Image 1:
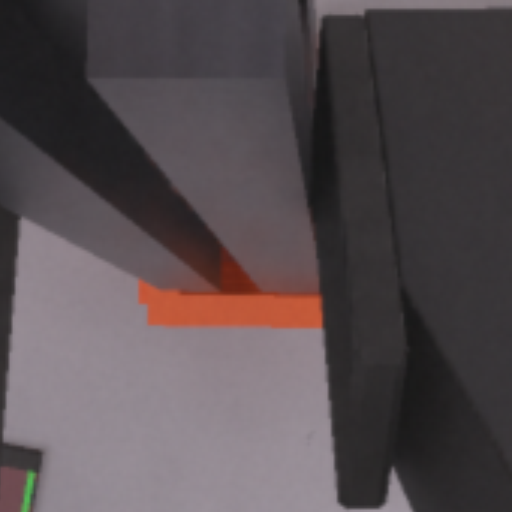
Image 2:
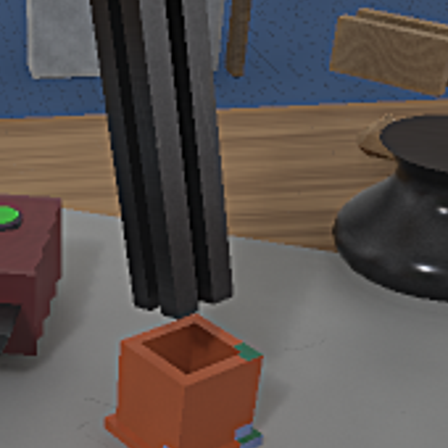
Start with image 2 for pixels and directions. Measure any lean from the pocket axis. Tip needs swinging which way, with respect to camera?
Away from the camera.
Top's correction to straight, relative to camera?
8° toward the camera.
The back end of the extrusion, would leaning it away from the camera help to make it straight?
No
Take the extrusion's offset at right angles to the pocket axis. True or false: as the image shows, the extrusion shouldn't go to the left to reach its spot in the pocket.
True
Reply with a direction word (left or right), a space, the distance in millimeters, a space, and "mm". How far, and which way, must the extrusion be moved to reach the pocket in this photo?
right 3 mm
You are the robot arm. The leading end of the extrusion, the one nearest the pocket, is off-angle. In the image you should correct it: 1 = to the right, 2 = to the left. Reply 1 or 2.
2
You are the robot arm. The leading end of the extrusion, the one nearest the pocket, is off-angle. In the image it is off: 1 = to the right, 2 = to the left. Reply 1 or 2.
1
